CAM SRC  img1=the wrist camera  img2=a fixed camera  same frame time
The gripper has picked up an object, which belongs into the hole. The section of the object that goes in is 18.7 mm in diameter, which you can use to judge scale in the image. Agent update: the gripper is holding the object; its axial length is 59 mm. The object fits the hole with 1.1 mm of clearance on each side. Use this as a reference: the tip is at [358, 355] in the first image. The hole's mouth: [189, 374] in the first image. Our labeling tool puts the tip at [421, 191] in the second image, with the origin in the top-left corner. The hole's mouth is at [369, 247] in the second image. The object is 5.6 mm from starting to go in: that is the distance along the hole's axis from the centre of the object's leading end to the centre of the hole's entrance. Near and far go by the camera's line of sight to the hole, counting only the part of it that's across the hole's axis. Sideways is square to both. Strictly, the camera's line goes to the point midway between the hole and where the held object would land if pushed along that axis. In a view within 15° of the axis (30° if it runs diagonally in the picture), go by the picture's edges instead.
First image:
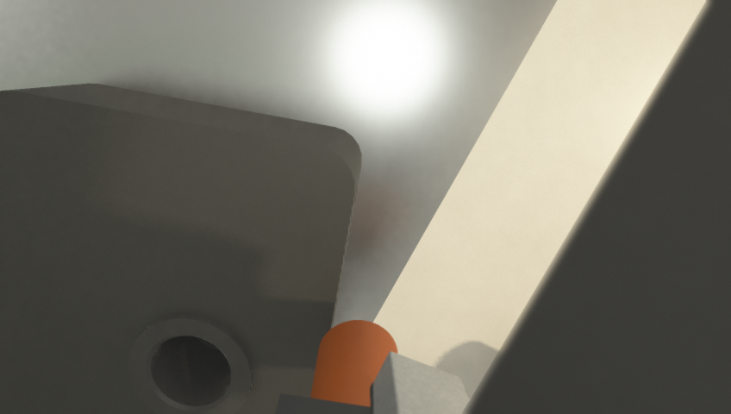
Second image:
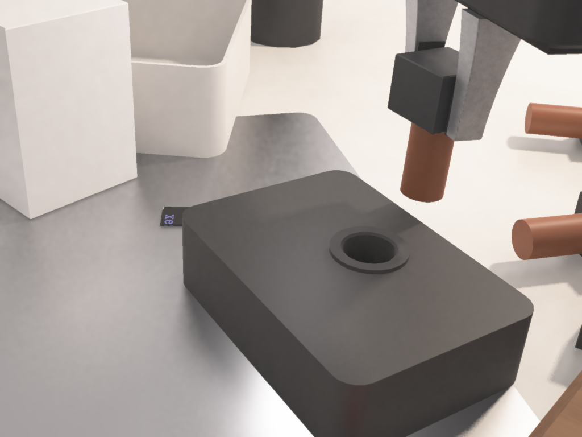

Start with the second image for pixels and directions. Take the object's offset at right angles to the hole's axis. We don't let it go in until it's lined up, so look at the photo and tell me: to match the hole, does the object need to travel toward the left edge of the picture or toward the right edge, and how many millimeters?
Toward the left edge, 18.0 mm
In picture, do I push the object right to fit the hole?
No
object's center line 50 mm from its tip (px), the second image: [442, 81]
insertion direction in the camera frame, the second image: [-0.05, 0.86, 0.51]
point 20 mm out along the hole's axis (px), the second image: [374, 203]
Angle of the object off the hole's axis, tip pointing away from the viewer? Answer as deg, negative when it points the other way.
-1
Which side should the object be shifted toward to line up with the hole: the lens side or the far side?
the lens side
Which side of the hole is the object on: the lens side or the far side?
the far side
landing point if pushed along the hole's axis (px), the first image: [359, 342]
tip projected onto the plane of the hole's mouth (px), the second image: [420, 203]
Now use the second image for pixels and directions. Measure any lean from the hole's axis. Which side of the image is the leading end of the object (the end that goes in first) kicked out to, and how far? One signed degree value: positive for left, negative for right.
2°
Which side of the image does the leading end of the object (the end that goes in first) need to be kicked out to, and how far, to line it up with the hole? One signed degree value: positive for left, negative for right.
-2°
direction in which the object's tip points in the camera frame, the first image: [0.01, -0.29, 0.96]
